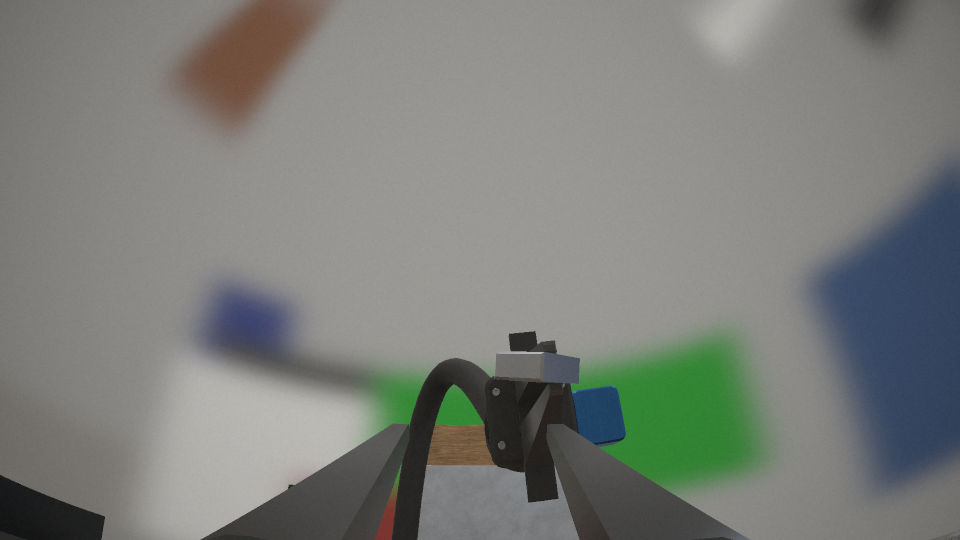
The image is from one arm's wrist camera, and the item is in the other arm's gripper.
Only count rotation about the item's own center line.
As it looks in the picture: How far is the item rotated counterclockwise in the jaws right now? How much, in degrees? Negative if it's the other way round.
-17
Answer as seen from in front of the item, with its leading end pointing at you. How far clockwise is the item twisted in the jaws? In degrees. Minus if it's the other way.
17
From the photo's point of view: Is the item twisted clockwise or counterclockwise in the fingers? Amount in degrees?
Clockwise, 17°
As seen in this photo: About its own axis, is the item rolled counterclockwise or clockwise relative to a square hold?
Clockwise
